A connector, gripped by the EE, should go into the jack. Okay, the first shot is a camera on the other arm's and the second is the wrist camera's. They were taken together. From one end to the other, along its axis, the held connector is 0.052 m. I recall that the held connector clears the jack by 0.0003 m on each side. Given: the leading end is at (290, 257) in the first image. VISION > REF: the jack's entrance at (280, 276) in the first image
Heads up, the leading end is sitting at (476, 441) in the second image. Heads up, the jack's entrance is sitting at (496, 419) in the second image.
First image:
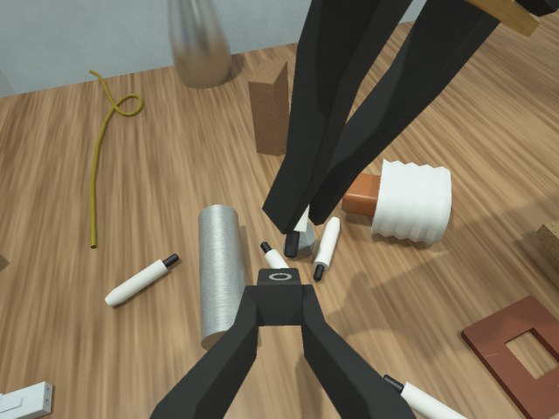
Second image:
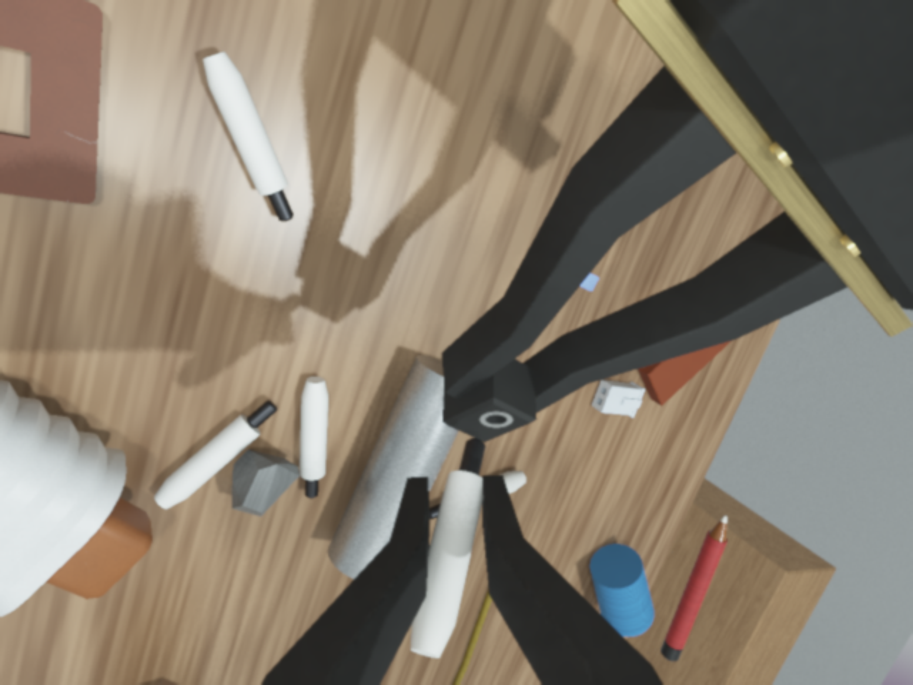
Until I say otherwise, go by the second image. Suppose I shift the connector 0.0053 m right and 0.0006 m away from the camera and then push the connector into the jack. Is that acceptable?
Not yet. Tilt the connector's rear end 12 degrees right, pivoting on its leading end. Then make that move, and slide it straight in.
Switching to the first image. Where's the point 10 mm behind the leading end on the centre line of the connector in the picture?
(293, 232)
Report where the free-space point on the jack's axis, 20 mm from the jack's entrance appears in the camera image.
(279, 226)
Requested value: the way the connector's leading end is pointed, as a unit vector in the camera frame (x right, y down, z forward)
[-0.13, 0.99, -0.03]
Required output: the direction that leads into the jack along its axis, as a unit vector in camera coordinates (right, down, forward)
[0.02, 0.99, 0.11]
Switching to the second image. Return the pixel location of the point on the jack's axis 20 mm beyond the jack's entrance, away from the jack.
(496, 489)
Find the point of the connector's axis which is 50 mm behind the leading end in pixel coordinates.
(427, 642)
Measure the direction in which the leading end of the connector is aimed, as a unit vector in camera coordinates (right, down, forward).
[0.23, -0.80, 0.55]
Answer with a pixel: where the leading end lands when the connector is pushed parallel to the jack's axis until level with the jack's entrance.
(476, 418)
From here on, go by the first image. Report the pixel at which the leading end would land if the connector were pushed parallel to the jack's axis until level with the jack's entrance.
(290, 274)
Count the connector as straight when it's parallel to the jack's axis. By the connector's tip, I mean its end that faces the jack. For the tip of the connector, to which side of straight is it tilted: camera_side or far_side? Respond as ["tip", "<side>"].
["tip", "camera_side"]
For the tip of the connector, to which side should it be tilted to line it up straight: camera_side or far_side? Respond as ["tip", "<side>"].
["tip", "far_side"]
